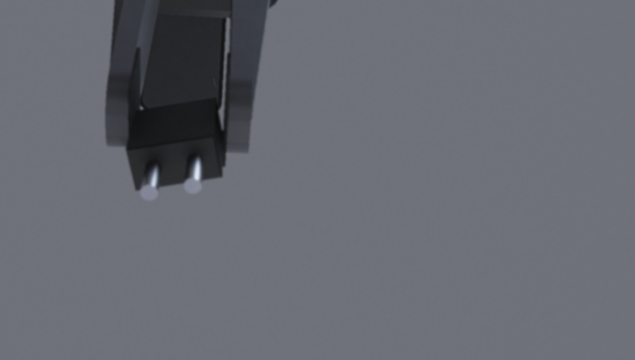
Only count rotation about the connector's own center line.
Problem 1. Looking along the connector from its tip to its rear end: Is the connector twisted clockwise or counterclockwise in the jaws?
counterclockwise

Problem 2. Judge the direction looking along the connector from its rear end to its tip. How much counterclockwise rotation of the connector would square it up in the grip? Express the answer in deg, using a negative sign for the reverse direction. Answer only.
+13

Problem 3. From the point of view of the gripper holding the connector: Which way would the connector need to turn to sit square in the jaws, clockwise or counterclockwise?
counterclockwise

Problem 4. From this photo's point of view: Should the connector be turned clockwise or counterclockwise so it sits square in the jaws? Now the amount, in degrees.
clockwise, 13°
